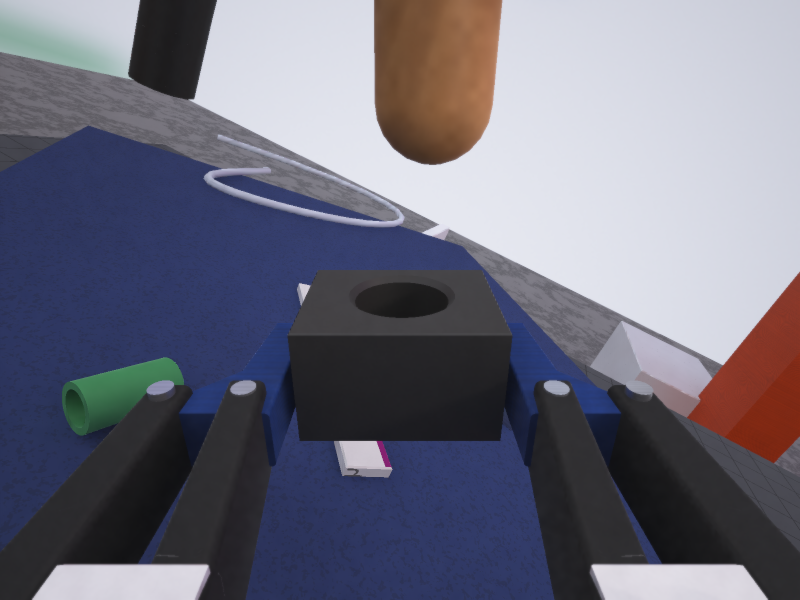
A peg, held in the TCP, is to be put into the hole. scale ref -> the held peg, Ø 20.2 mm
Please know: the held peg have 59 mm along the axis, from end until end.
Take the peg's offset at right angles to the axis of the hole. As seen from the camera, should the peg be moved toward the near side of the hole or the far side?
far
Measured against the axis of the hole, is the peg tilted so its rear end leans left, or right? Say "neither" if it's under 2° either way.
neither
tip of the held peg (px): [430, 163]
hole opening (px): [401, 294]
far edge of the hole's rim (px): [403, 277]
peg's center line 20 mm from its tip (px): [436, 36]
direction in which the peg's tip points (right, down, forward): [-0.02, 0.91, 0.41]
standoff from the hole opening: 29.2 mm
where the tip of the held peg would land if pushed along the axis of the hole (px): [426, 309]
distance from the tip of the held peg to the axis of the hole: 9.4 mm
